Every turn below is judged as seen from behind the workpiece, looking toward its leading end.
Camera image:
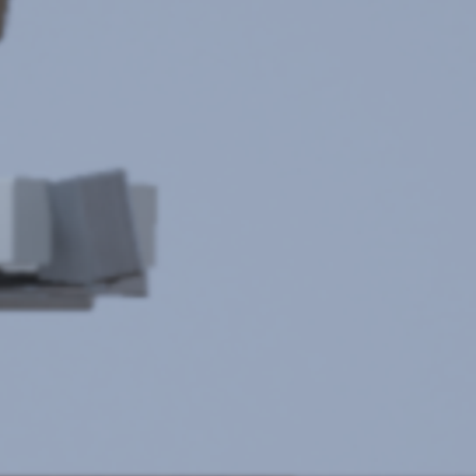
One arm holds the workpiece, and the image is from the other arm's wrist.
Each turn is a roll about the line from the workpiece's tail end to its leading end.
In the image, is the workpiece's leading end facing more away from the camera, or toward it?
toward
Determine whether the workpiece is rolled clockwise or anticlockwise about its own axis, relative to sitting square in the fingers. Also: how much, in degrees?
clockwise, 13°
